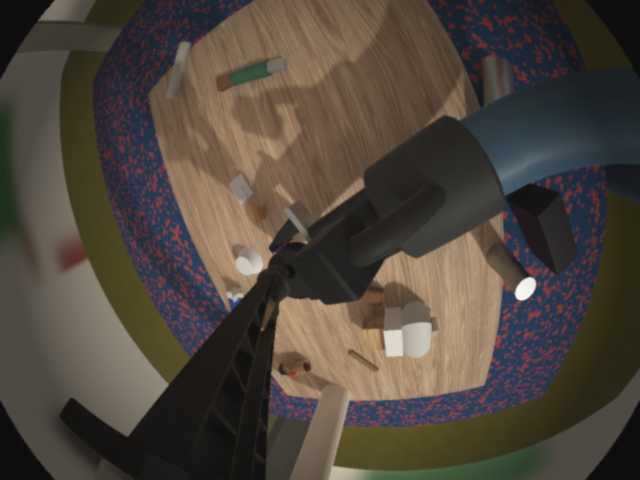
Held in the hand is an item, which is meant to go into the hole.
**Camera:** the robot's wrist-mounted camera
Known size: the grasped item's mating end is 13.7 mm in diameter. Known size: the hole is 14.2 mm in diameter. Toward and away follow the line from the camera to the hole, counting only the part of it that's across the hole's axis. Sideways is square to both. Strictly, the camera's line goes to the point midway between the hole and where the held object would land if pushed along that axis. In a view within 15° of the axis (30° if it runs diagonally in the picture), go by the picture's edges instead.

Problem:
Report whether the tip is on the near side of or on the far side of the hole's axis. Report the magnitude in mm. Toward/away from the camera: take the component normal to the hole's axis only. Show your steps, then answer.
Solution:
Tip at [280, 271], hole at [288, 271]
Gap along the axis ≈ 7.3 mm
Pushed straight in, it lands at [284, 267]
Its miss has a component of 0.9 px to the near side
Scale that way ≈ 0.91 px/mm
Offset = 0.9 / 0.91 = 1.0 mm
Answer: Near side, 1.0 mm

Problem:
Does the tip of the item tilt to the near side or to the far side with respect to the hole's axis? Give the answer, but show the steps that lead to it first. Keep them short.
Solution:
Tip at [280, 271]
20 mm back along its center line: [273, 284]
If it were straight, that would be at [269, 283]
The difference has a component of 2.2 px to the near side
At about 0.94 px/mm, that's 2.2 / 0.94 = 2.3 mm
Its back end leans asin(2.3 / 20) = 7° that way, so its tip points to the far side
Answer: Far side

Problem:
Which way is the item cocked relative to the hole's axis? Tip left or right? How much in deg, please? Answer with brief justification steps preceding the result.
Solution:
Tip at [280, 271]
20 mm back along its center line: [273, 284]
If it were straight, that would be at [269, 283]
The difference has a component of 3.4 px right
At about 1.33 px/mm, that's 3.4 / 1.33 = 2.6 mm
Its back end leans asin(2.6 / 20) = 7° that way, so its tip points left
Answer: Left, 7 degrees

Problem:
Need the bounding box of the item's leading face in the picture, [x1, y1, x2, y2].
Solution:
[273, 264, 288, 278]

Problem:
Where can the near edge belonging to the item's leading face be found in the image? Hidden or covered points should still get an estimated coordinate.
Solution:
[285, 266]

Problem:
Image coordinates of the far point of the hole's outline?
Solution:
[284, 276]

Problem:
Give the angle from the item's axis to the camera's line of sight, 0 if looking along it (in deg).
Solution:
34 degrees

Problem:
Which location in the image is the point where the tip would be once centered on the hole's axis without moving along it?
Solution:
[284, 275]

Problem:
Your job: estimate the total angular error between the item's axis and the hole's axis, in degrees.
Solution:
10 degrees
